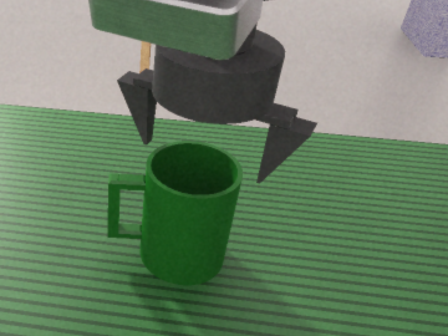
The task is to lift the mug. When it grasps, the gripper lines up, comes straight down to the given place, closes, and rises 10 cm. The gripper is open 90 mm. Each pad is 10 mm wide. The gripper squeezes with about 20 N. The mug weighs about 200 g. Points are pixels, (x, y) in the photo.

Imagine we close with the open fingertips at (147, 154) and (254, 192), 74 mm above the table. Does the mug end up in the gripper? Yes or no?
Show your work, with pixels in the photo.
Way in: clear.
The fingers overlap it by 16 mm from their tips.
Width at the pads: 65 mm
Once gripped, the pads press on it about 20° from head-on.
Weight: about 200 g
Center of mass: (178, 218), 21 mm horizontally from the middle of where it's gripped
The pads can hold that.
Answer: Yes
